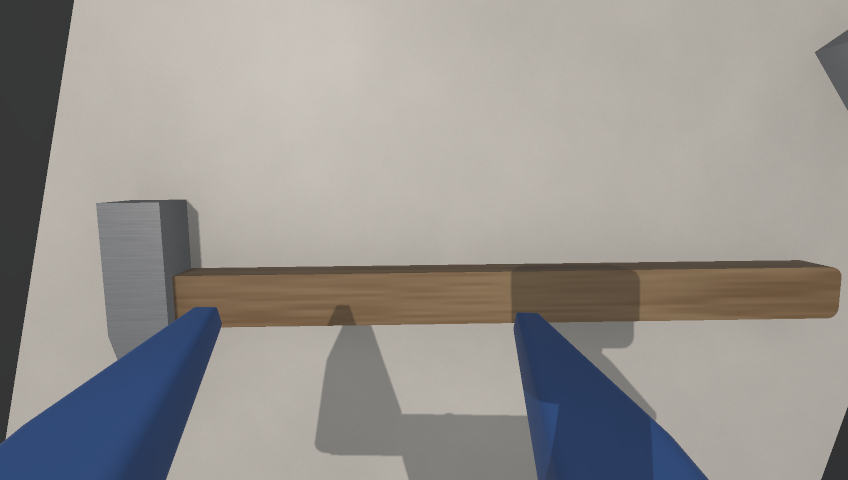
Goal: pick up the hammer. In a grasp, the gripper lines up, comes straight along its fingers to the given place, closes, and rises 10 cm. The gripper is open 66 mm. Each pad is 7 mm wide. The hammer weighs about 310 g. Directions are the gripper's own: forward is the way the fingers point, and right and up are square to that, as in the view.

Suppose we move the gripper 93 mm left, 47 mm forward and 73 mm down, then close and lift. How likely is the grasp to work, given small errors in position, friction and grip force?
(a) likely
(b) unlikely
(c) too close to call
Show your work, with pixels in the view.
Open fingertips: [51, 358] and [227, 361]
Their height above the table: 17 mm
Way in: clear.
The fingers overlap it by 8 mm from their tips.
Width at the pads: 16 mm
Once gripped, the pads press on it about 15° from head-on.
Weight: about 310 g
Center of mass: [209, 291]
The pads can hold that.
Answer: a

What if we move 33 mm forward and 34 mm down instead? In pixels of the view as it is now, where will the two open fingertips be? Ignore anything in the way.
[276, 315] and [485, 319]

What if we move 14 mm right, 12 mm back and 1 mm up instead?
[268, 355] and [589, 360]

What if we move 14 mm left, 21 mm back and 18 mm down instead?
[142, 447] and [454, 451]

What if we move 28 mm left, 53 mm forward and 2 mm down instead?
[184, 194] and [399, 199]
